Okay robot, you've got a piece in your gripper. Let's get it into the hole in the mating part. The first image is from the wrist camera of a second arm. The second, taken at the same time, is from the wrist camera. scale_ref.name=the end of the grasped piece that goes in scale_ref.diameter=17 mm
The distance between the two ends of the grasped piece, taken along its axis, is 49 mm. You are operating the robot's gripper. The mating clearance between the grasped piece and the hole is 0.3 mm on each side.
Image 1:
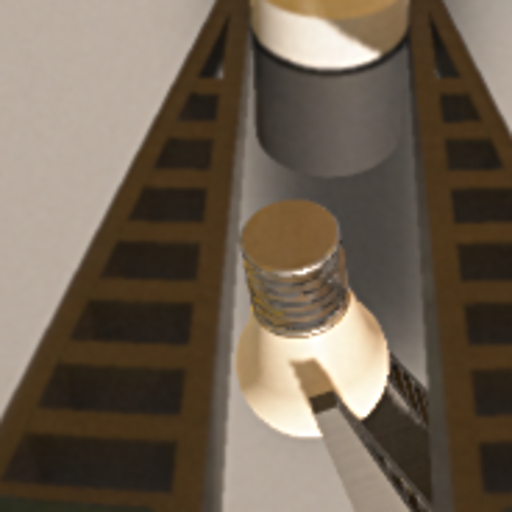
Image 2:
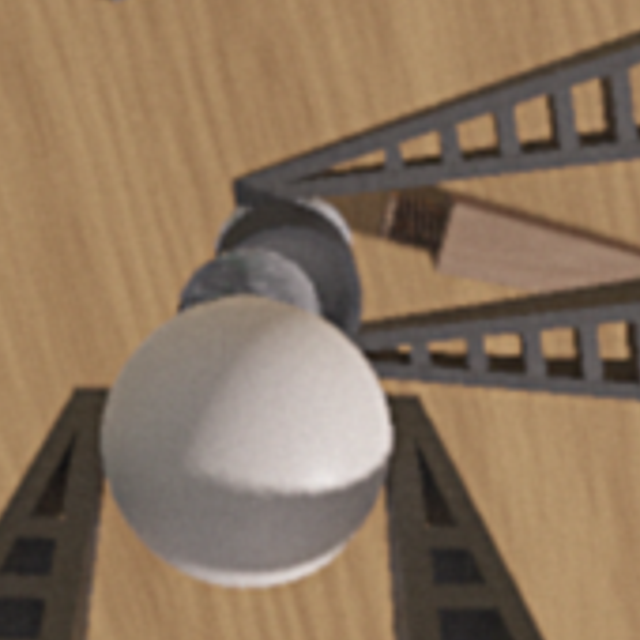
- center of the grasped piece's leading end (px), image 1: (289, 233)
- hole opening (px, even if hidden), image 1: (327, 128)
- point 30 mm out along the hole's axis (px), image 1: (325, 268)
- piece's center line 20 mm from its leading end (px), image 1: (302, 310)
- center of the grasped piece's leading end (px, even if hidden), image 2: (247, 313)
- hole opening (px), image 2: (286, 301)
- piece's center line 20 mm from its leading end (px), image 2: (246, 381)
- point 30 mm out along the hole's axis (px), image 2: (290, 365)
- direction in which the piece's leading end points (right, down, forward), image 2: [0.02, -0.37, 0.93]
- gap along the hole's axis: 0.026 m
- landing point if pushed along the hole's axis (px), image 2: (248, 263)
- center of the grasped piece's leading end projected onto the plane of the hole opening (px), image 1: (287, 109)
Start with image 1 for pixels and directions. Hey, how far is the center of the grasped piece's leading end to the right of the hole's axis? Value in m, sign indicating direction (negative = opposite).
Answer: -0.006
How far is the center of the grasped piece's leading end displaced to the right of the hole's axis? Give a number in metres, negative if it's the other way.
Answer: -0.006
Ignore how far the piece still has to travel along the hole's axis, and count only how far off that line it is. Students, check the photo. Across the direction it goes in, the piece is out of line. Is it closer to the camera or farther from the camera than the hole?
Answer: Farther
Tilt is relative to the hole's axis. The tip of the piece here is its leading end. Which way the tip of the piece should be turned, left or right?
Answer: It should be turned to the right.
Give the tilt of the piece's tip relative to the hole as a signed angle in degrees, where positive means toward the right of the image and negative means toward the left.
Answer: -6°
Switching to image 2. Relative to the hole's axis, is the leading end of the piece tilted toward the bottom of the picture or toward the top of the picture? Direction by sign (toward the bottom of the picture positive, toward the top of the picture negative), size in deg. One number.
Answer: -6
